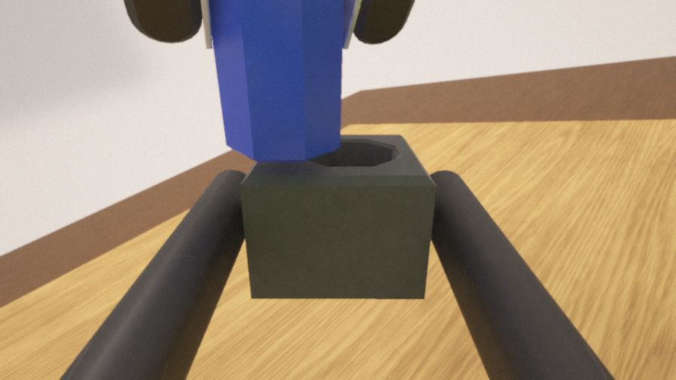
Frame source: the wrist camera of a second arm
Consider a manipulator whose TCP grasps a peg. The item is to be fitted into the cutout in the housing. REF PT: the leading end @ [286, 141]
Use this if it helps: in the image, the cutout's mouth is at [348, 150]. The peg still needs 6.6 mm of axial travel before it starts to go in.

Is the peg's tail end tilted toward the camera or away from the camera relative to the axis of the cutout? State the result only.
toward
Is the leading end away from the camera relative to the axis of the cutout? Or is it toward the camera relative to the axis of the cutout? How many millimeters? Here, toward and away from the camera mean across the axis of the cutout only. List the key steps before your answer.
Leading end at [286, 141], cutout at [348, 150]
Gap along the axis ≈ 6.6 mm
Pushed straight in, it lands at [287, 165]
Its miss has a component of 13.8 px toward the camera
Scale that way ≈ 1.01 px/mm
Offset = 13.8 / 1.01 = 13.7 mm
So: toward, 13.7 mm
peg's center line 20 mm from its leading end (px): [282, 63]
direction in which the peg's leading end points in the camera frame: [-0.02, 0.88, 0.48]
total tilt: 7 deg
